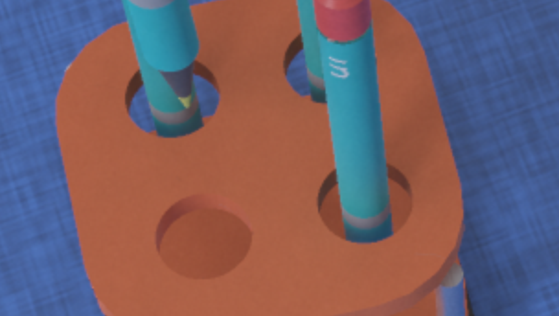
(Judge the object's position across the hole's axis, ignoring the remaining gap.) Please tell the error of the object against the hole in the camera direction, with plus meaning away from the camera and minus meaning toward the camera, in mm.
-1.1 mm

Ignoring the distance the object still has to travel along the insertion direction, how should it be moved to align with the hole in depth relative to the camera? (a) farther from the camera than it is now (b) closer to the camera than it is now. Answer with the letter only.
a

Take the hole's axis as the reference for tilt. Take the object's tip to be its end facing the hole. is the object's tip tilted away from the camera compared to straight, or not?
yes

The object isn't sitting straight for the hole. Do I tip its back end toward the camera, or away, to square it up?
Away

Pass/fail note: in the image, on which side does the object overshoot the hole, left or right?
Right

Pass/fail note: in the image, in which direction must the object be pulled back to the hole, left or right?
Left

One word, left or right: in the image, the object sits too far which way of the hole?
right
